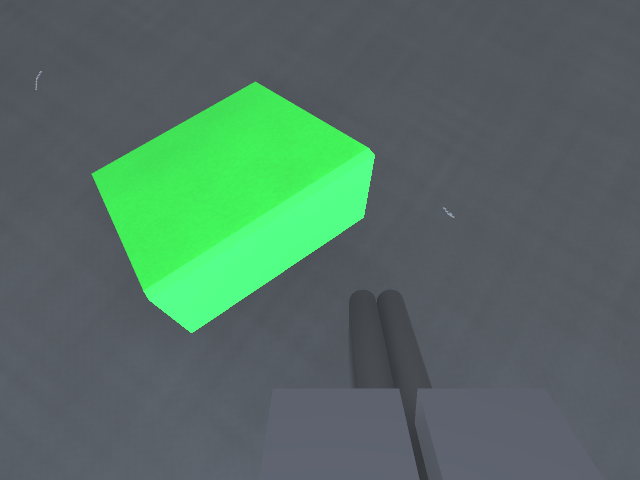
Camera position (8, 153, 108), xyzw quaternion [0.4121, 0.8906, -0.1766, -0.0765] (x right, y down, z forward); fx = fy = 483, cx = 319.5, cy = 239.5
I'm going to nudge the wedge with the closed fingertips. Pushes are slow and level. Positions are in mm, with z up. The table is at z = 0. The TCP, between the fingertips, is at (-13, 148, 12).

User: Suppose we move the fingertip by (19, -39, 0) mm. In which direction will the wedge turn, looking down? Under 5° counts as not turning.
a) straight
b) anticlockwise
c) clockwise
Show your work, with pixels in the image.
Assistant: The push goes from (374, 331) to (171, 279).
In the image, it goes mostly left.
The center of mass is at (234, 199). Projected to the push's height, it's at (233, 194).
The push's line passes below the center of mass.
Pushing left, below the center of mass, turns it clockwise.
Answer: c
